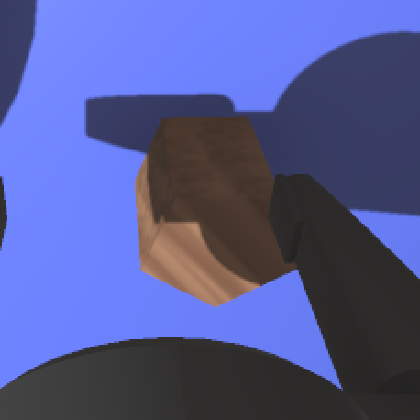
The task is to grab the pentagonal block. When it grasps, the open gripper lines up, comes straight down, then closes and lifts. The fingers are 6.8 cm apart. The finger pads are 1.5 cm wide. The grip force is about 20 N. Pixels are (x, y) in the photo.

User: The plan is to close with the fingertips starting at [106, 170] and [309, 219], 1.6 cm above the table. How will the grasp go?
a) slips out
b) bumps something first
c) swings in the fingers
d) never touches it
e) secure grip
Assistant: e
